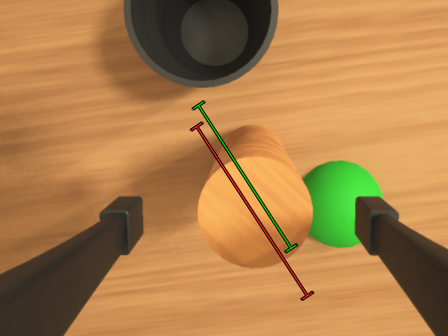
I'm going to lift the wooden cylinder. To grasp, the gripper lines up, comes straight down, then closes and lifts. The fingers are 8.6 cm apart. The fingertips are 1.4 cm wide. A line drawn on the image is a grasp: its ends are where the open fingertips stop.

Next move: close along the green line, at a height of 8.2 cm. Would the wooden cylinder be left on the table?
No
